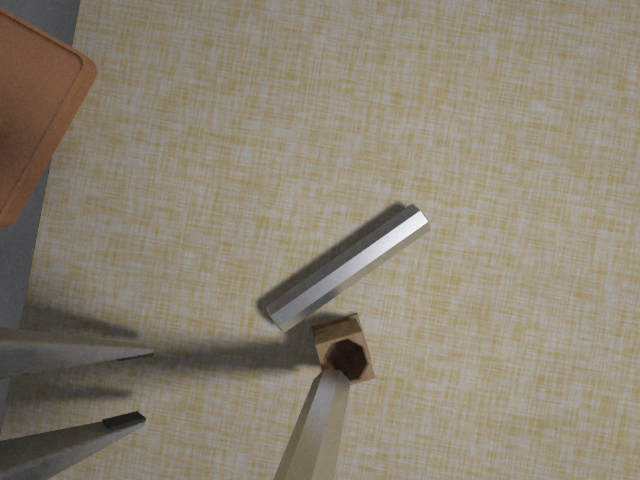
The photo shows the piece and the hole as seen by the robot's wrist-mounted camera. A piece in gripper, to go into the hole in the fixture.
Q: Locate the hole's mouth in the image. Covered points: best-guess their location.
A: [345, 361]

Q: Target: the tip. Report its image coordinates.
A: [332, 386]

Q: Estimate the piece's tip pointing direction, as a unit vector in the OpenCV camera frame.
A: [0.16, -0.07, 0.98]

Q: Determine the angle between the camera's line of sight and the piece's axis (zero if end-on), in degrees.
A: 27.1°

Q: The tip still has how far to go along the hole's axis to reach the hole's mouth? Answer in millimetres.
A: 6.4 mm

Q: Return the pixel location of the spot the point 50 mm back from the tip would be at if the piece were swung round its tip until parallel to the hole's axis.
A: [336, 438]

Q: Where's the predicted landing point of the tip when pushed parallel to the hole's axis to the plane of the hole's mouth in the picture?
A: [332, 382]

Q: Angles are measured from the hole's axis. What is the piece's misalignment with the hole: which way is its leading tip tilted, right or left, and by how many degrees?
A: Right, 9.9 degrees

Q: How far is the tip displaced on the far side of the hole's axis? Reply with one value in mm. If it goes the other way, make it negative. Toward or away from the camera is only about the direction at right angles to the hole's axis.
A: 10.2

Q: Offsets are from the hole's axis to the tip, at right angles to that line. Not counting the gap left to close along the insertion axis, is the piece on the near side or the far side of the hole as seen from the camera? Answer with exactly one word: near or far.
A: far

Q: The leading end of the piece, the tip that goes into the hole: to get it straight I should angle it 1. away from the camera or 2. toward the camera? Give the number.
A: 1

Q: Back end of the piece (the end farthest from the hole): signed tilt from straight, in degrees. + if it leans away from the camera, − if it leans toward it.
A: 2.8°
